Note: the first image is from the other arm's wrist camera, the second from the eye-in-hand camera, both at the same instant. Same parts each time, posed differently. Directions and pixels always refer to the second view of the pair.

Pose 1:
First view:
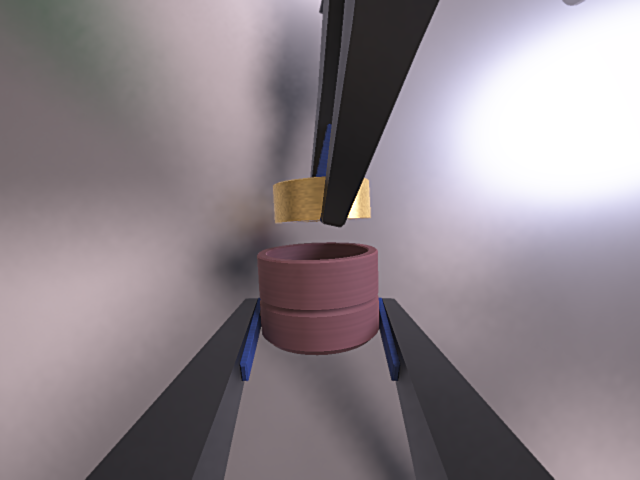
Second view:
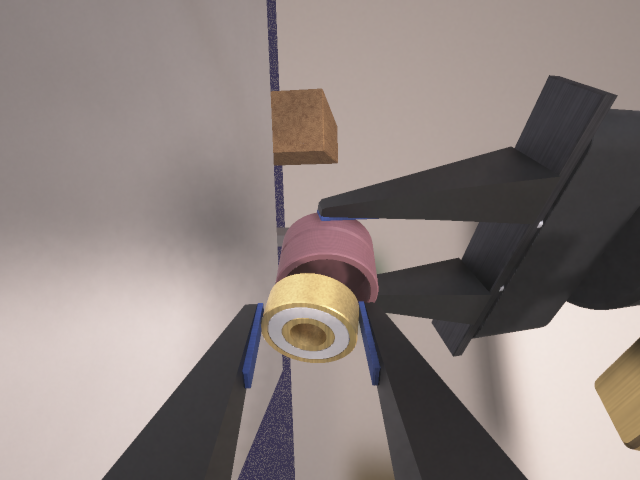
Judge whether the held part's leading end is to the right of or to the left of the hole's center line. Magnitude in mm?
3.9 mm left
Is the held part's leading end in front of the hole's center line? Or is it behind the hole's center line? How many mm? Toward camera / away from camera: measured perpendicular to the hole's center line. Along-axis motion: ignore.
2.3 mm in front
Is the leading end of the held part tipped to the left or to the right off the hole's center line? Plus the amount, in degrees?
6° right
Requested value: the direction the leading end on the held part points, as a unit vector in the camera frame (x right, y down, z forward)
[0.13, -0.62, 0.77]

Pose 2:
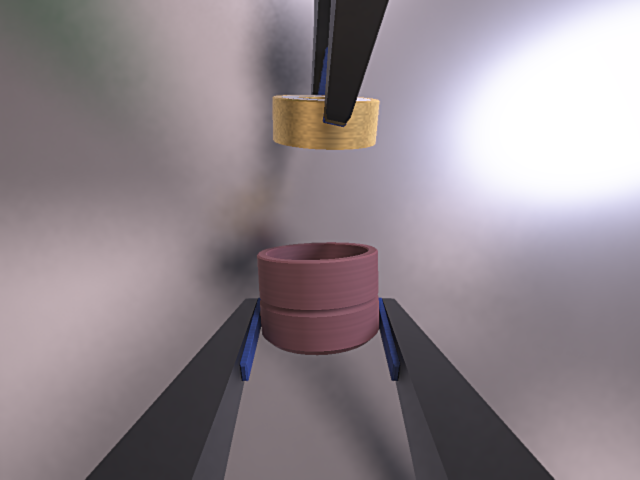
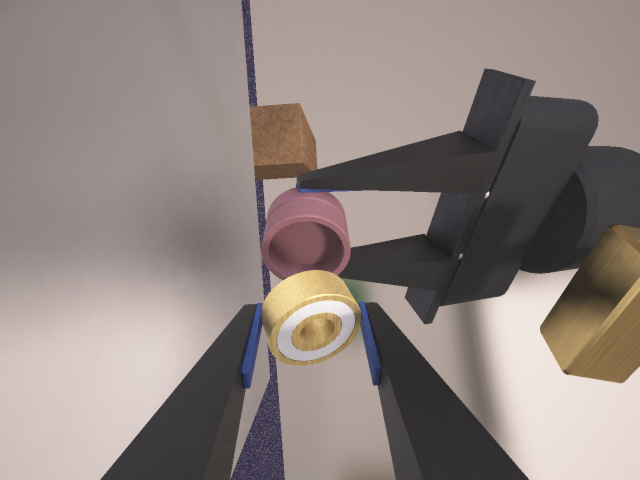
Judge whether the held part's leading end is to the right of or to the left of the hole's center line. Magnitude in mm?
0.1 mm left
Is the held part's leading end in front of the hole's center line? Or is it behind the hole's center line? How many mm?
3.1 mm in front
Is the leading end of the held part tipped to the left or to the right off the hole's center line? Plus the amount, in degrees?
17° left
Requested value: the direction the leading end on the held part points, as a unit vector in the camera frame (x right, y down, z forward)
[-0.33, -0.53, 0.78]
